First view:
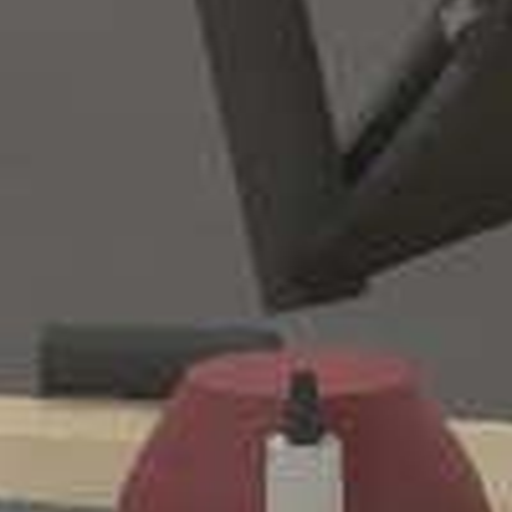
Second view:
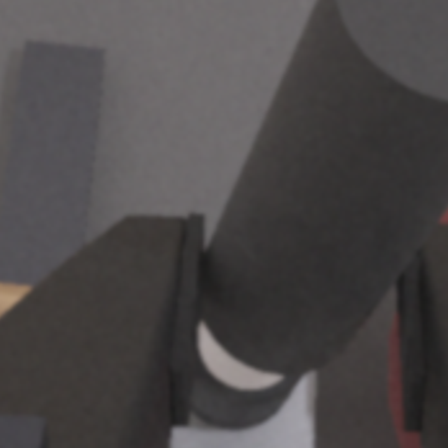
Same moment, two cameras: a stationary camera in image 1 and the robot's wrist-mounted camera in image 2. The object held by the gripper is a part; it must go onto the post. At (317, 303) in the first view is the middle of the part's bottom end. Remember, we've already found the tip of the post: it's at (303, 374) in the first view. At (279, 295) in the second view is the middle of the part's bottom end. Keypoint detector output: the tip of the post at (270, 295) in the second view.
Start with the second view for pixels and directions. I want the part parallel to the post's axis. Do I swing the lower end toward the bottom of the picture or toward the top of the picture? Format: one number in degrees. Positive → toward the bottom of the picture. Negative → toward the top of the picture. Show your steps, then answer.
Lower end at (279, 295)
50 mm back along its center line: (435, 25)
If it were straight, that would be at (350, 151)
The difference has a component of 137.2 px toward the top of the picture
At about 13.63 px/mm, that's 137.2 / 13.63 = 10.1 mm
Its top leans asin(10.1 / 50) = 12° that way, so its lower end points toward the bottom of the picture
So: -12
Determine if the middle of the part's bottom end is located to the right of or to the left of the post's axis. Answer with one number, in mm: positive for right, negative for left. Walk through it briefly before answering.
Lower end at (279, 295), post at (270, 295)
Gap along the axis ≈ 11.5 mm
Pushed straight on, it lands at (268, 317)
Its miss has a component of 1.6 px left
Scale that way ≈ 9.4 px/mm
Offset = 1.6 / 9.4 = 0.2 mm
So: -0.2
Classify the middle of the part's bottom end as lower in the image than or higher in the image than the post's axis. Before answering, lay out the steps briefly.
Lower end at (279, 295), post at (270, 295)
Gap along the axis ≈ 11.5 mm
Pushed straight on, it lands at (268, 317)
Its miss has a component of 22.1 px toward the bottom of the picture
Scale that way ≈ 9.27 px/mm
Offset = 22.1 / 9.27 = 2.4 mm
So: lower
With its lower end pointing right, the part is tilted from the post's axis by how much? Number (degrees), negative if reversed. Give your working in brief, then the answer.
Lower end at (279, 295)
50 mm back along its center line: (435, 25)
If it were straight, that would be at (350, 151)
The difference has a component of 90.0 px right
At about 14.2 px/mm, that's 90.0 / 14.2 = 6.3 mm
Its top leans asin(6.3 / 50) = 7° that way, so its lower end points left
So: -7
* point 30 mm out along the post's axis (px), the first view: (301, 187)
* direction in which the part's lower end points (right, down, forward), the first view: [0.22, 0.98, 0.02]
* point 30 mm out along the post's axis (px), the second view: (301, 227)
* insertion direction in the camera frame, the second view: [-0.13, 0.25, 0.96]
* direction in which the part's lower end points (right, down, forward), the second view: [-0.25, 0.44, 0.86]
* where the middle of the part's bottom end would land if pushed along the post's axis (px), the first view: (318, 374)
